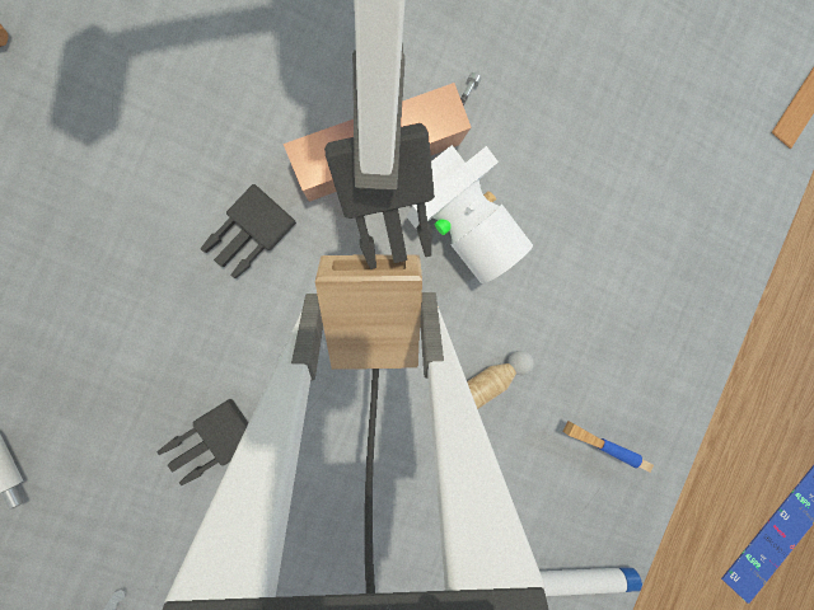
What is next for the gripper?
Swing the grasped component's rear end 9 degrees right and 6 degrees away from the camera, pivoting on its leading end. Roll it 7 degrees clockwise, as seen from its rear end. Move the grasped component 12 mm left. Then slide it straight in.

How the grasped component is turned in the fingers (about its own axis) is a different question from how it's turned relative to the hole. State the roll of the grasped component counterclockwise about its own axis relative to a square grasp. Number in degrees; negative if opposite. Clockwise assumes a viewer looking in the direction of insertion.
7

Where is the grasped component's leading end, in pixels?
(399, 258)

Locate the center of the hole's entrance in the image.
(369, 264)

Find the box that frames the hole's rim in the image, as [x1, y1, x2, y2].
[331, 259, 406, 270]

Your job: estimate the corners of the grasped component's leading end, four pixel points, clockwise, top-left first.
(368, 260), (429, 247), (432, 256), (370, 269)

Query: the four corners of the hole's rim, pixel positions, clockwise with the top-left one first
(333, 259), (405, 259), (406, 269), (331, 270)

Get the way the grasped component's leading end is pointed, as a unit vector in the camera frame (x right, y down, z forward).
[0.14, 0.66, 0.74]

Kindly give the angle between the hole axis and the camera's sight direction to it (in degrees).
54 degrees

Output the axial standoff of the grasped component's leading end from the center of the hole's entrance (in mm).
2 mm

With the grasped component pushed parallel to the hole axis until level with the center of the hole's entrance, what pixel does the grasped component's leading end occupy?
(399, 263)

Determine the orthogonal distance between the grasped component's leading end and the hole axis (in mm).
12 mm
